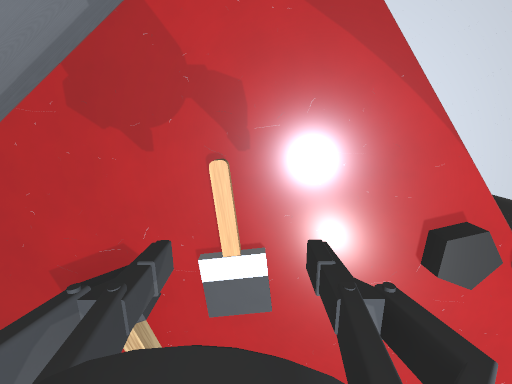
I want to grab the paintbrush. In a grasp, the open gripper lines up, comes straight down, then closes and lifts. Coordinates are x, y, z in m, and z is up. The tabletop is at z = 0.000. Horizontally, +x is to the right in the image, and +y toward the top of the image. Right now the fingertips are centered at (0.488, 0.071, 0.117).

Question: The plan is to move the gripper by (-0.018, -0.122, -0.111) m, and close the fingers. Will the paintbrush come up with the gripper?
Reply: No

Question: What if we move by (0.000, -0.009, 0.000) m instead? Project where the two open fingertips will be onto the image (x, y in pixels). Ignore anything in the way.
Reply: (174, 269) and (305, 268)

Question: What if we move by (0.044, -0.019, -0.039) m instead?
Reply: (252, 252) and (354, 252)

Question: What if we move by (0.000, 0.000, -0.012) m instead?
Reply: (179, 245) and (302, 245)

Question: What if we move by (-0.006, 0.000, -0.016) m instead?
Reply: (171, 243) and (291, 242)

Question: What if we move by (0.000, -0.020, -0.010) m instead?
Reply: (180, 276) and (301, 275)

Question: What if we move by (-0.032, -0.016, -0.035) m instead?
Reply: (146, 251) and (251, 250)

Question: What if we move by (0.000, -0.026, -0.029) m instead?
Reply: (189, 268) and (296, 267)

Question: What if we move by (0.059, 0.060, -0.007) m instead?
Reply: (278, 146) and (420, 146)
